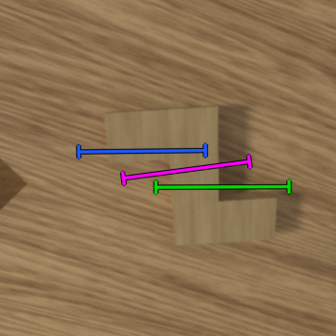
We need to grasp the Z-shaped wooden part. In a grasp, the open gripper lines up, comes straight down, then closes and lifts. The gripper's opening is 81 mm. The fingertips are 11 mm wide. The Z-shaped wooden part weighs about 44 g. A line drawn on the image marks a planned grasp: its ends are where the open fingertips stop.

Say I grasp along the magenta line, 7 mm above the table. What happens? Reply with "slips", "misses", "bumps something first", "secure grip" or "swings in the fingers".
secure grip
